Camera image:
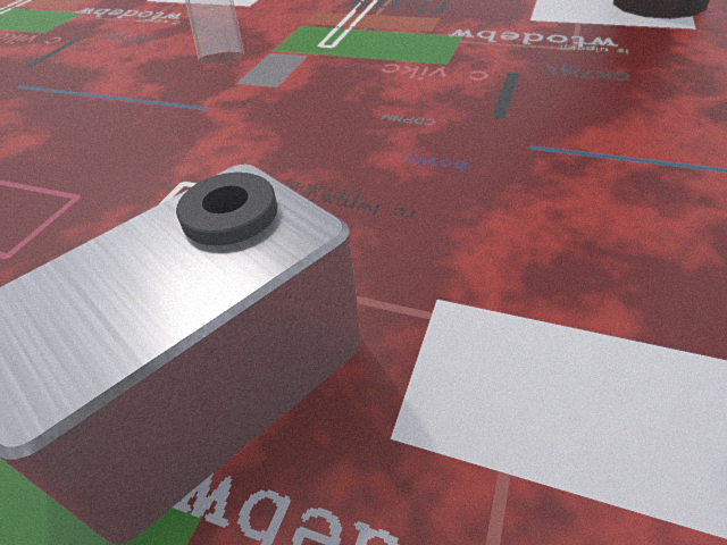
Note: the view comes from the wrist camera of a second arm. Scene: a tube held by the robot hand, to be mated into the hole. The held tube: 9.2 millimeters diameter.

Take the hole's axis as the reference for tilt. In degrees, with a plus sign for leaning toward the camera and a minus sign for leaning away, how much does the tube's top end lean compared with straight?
-34°
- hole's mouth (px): (225, 199)
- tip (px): (221, 58)
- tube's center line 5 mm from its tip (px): (216, 32)
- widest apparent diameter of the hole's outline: 47 px
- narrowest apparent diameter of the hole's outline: 26 px
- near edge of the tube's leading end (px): (222, 52)
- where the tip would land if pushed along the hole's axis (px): (258, 196)
